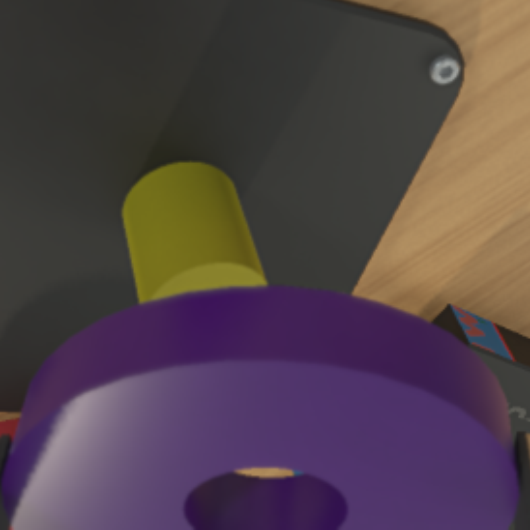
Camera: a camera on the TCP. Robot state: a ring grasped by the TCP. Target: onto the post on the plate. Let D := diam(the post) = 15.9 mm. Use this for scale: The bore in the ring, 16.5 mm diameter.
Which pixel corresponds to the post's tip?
(208, 310)
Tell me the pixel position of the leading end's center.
(271, 436)
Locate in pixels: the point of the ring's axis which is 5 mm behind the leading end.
(268, 480)
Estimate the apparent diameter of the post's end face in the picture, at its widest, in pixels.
130
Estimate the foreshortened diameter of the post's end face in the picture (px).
86
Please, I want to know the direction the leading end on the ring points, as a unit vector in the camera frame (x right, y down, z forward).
[-0.05, -0.63, 0.77]
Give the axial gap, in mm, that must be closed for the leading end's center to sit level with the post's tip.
24 mm
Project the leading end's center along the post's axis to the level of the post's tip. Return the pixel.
(226, 283)
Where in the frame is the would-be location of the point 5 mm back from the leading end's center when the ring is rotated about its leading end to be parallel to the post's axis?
(283, 476)
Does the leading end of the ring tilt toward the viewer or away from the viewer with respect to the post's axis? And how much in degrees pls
3 degrees toward
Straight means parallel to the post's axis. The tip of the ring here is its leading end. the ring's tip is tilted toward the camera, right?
yes
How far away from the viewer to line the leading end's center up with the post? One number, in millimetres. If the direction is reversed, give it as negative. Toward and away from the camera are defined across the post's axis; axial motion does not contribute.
+4
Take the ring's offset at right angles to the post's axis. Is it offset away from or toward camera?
Toward
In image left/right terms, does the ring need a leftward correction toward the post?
Yes
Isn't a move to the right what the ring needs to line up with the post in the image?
No
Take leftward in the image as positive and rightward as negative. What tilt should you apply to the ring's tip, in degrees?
18°
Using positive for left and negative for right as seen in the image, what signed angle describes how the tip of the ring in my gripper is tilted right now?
-18°
